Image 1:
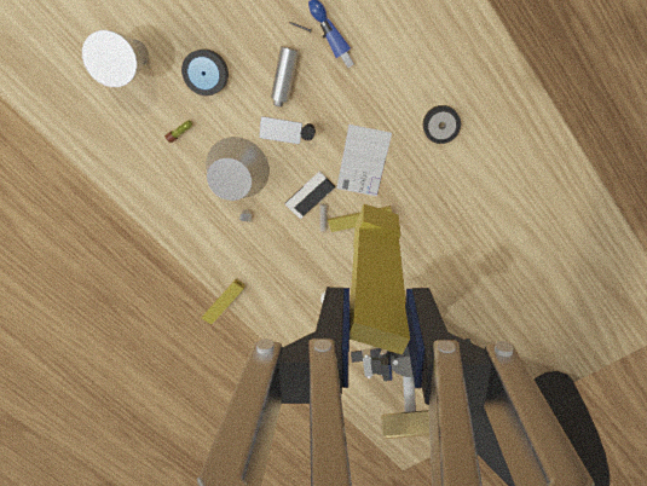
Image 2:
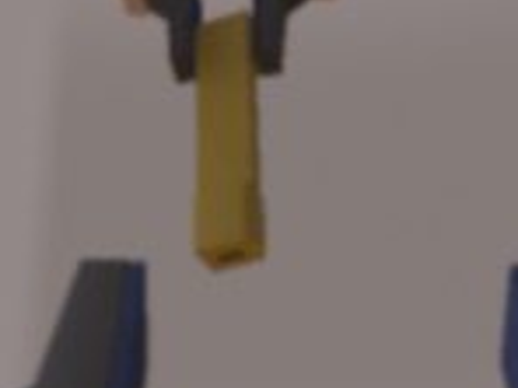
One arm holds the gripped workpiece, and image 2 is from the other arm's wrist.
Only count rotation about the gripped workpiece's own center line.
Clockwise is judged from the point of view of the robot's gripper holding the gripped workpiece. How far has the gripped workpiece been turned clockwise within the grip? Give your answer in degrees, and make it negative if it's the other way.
17.8
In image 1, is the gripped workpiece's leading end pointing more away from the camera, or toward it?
away
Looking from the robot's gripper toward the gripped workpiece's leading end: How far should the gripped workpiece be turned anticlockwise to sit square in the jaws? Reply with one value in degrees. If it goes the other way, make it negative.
17.8
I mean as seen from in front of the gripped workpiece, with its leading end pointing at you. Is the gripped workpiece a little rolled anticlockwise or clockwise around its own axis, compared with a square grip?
anticlockwise
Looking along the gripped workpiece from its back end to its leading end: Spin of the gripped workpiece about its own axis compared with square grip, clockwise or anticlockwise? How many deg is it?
17.8° clockwise
